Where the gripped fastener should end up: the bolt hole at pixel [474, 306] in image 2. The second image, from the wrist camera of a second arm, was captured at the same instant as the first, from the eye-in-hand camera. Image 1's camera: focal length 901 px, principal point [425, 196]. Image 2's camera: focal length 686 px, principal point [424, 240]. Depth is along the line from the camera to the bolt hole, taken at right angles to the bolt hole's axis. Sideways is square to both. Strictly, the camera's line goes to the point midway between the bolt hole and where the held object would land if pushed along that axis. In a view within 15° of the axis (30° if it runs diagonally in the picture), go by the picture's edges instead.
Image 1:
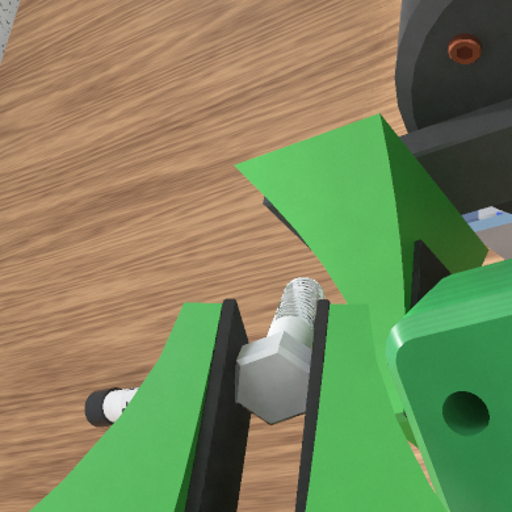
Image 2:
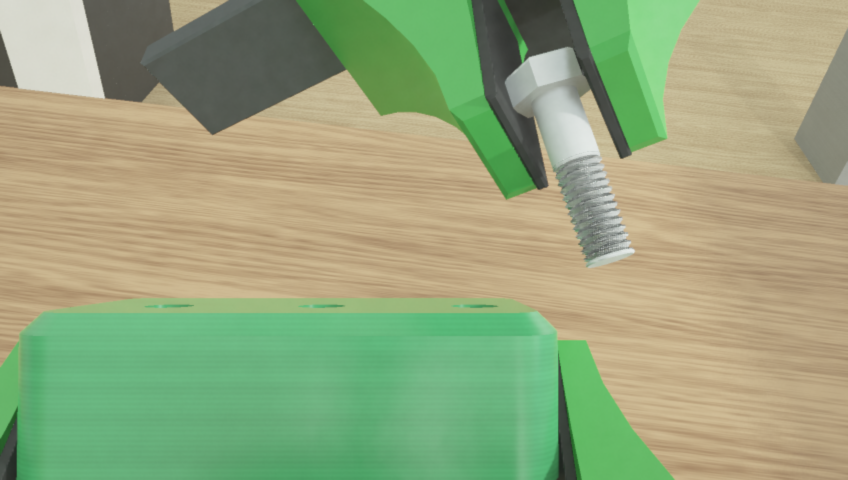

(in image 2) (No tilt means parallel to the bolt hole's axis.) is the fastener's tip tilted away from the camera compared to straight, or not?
no
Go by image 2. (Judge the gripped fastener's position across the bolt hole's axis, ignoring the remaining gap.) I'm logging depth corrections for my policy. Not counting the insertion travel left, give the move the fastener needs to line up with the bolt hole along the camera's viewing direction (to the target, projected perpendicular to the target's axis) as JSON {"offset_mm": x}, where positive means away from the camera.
{"offset_mm": 19}
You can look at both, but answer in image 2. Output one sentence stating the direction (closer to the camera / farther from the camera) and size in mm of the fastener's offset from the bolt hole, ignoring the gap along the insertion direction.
The fastener is 19 mm closer to the camera.
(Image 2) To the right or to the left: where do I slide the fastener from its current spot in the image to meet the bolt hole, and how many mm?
To the left, 15 mm
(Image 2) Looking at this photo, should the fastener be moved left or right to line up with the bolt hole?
It should be moved left.
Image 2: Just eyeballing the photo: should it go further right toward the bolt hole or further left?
It should go further left.
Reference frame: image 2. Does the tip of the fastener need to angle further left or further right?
Further left
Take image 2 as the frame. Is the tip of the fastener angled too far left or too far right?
Too far right
